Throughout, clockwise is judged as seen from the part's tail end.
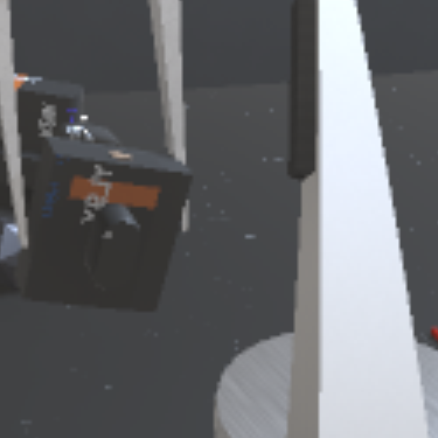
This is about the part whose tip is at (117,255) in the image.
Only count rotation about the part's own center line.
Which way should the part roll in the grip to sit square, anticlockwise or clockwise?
clockwise
